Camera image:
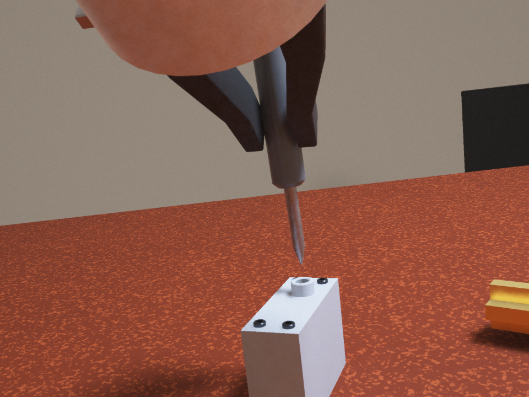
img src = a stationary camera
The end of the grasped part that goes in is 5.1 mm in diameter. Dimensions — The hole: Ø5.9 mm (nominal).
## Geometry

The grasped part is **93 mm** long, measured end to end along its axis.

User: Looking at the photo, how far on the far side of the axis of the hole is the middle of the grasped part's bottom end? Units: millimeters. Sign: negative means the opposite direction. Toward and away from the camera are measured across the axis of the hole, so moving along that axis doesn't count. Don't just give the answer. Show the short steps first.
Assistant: Tip at (301, 264), hole at (302, 280)
Gap along the axis ≈ 6.1 mm
Pushed straight in, it lands at (303, 278)
Its miss has a component of 2.2 px away from the camera
Scale that way ≈ 0.8 px/mm
Offset = 2.2 / 0.8 = 2.8 mm
Answer: 2.8
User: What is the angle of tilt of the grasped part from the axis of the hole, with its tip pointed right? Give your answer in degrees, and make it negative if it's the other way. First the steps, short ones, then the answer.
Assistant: Tip at (301, 264)
50 mm back along its center line: (283, 146)
If it were straight, that would be at (289, 145)
The difference has a component of 5.3 px left
At about 2.49 px/mm, that's 5.3 / 2.49 = 2.1 mm
Its top leans asin(2.1 / 50) = 2° that way, so its tip points right
Answer: 2
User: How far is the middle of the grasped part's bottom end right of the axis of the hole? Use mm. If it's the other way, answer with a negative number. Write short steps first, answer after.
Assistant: Tip at (301, 264), hole at (302, 280)
Gap along the axis ≈ 6.1 mm
Pushed straight in, it lands at (303, 278)
Its miss has a component of 1.2 px right
Scale that way ≈ 2.39 px/mm
Offset = 1.2 / 2.39 = 0.5 mm
Answer: 0.5
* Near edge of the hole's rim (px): (302, 282)
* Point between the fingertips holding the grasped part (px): (281, 131)
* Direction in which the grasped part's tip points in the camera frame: [0.15, 0.97, 0.19]
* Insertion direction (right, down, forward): [0.11, 0.97, 0.20]
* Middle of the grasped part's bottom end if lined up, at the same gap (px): (300, 266)
